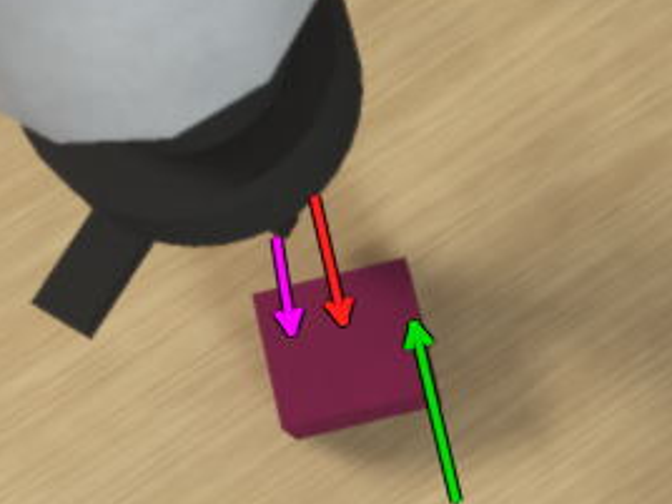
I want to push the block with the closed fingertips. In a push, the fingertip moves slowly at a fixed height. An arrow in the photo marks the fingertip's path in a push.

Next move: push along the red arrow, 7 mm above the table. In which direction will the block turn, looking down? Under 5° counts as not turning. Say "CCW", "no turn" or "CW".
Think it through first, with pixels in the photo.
The push goes from [314, 198] to [343, 322].
In the photo, it goes mostly down.
The center of mass is at [349, 351]. Projected to the push's height, it's at [353, 356].
The push's line passes through the center of mass.
Pushing down, through the center of mass, slides it with almost no turn.
Answer: no turn
